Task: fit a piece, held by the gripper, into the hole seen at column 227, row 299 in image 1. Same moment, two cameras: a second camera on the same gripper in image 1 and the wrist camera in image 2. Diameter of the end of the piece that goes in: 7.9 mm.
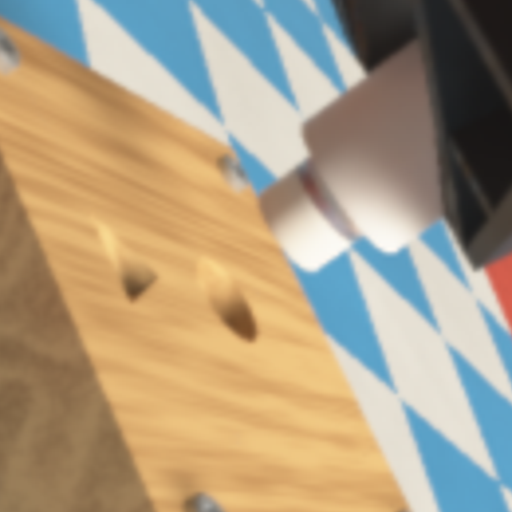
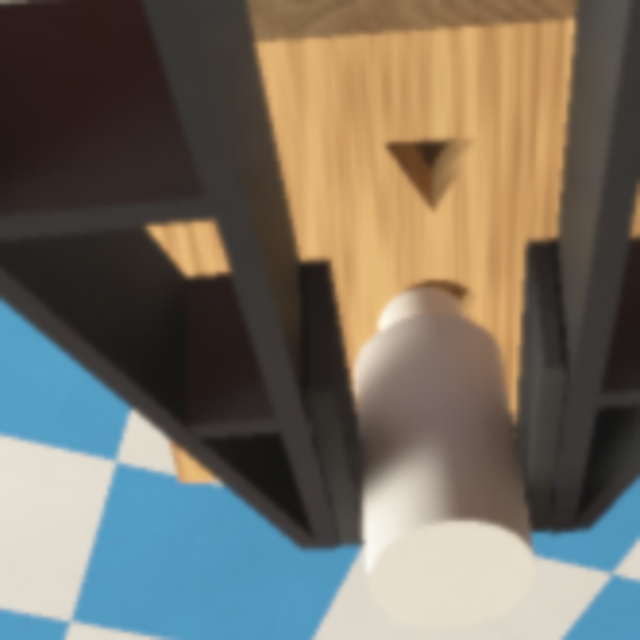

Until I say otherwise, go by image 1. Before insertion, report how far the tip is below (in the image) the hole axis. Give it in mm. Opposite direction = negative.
-2.1

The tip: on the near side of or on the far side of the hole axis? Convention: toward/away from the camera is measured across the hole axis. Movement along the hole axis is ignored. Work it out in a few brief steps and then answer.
Image 1: tip at [285, 232], hole at [227, 299]
Image 2: tip at [423, 321], hole at [435, 316]
Let g be the gap along the axis, d the offset away from image 1's camera, and s the offset downward in image 1
s ≈ -2.1 mm
In image 1 it looks 7.2 mm out along the axis: 0.94 g + 0.33 d = 7.2
In image 2 it looks 0.3 mm out along the axis: 0.64 g + 0.71 d + 0.29 s = 0.3
Solving: g = 10.5 mm, d = -8.2 mm
So: Near side

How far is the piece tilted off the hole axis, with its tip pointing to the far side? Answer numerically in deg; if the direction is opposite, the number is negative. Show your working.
If it were straight, the piece would be seen about 74° from end-on
It's seen about 75° from end-on
Its rear end leans 75 - 74 = 1° to the far side, so its tip points to the near side
So: -1
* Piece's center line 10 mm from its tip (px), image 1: [381, 164]
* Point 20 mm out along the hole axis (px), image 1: [407, 182]
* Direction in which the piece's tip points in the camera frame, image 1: [-0.80, 0.54, 0.26]
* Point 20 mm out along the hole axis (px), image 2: [444, 463]
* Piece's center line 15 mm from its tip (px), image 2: [436, 440]
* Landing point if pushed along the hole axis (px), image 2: [419, 247]
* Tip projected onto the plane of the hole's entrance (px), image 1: [188, 297]
